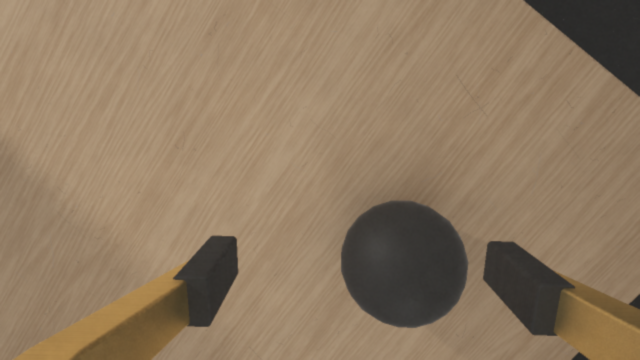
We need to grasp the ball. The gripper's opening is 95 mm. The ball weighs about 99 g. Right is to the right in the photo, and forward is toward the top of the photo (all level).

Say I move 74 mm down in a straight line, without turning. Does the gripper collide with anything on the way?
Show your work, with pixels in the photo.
Path of the gripper's tip: [360, 258] to [348, 203]
Height above the table: 88 mm to 14 mm
After 34 mm, a finger hits the ball at [451, 244].
Answer: Yes.
